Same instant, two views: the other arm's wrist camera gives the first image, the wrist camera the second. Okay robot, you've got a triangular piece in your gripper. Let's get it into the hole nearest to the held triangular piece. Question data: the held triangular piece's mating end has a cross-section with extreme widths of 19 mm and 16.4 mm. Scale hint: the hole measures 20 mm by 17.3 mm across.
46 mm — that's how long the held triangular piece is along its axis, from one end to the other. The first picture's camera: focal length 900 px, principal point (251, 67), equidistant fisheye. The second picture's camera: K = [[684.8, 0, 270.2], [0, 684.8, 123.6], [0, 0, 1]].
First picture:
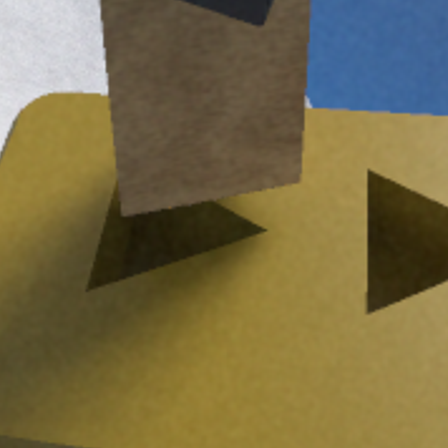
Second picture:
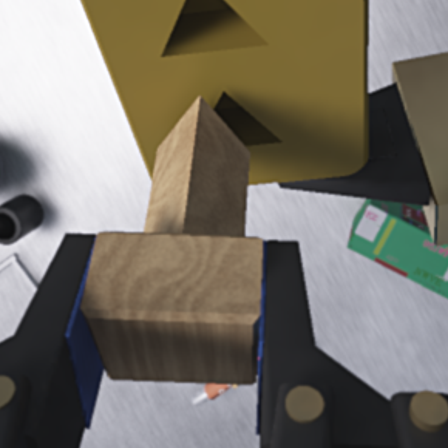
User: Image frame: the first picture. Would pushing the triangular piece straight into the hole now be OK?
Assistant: Not yet. Tilt the triangular piece's tail end 4° towards the camera, pivoting on its tip. Turn it 8° counterclockwise, as seen from its tail end. Move the triangular piece 4.8 mm left and 4.4 mm towards the camera. Then slide it straight in.
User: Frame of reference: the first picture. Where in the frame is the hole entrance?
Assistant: (159, 222)
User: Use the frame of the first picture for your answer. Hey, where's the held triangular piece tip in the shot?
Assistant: (200, 172)
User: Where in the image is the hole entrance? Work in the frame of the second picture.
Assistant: (232, 129)
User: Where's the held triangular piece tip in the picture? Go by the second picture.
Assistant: (203, 129)
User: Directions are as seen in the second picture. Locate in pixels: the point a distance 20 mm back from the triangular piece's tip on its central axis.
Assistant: (193, 213)
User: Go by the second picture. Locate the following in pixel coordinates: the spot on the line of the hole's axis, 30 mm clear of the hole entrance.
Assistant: (234, 257)
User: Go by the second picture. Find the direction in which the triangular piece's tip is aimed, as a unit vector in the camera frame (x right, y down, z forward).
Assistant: [0.03, -0.75, 0.66]
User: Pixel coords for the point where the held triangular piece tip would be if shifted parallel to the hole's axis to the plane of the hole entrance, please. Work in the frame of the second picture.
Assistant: (203, 120)
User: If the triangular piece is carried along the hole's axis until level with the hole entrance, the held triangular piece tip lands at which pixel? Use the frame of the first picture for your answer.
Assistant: (200, 188)
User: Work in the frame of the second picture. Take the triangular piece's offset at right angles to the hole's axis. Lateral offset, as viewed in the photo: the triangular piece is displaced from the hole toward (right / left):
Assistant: Left
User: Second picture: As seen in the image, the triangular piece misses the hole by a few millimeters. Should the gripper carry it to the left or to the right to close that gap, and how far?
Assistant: To the right, 5.9 mm
